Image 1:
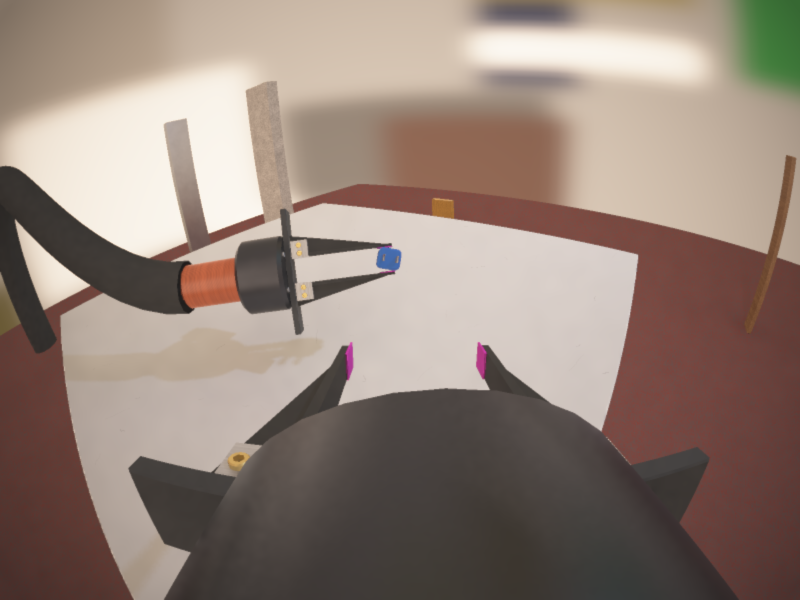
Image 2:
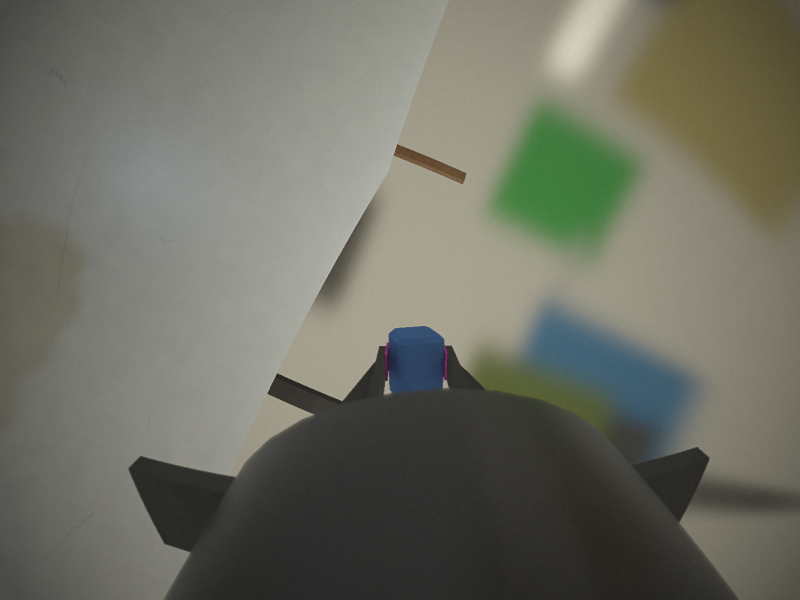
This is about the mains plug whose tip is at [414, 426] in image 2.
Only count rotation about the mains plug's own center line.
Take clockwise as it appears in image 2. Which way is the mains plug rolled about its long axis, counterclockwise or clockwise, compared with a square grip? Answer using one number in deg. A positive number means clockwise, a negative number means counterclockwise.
-15.9
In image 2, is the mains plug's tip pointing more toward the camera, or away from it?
Away
